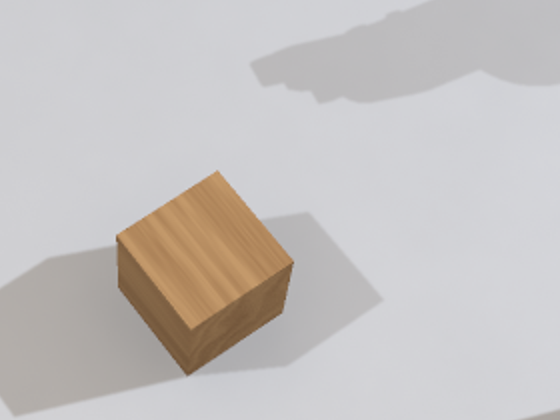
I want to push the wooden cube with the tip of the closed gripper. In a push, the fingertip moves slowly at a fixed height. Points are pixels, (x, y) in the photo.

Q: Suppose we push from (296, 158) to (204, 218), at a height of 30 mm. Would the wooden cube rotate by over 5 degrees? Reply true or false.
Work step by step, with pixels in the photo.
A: In the photo, it goes mostly left.
The center of mass is at (202, 275). Projected to the push's height, it's at (203, 266).
The push's line passes above the center of mass.
Pushing left, above the center of mass, turns it counterclockwise.
Answer: true
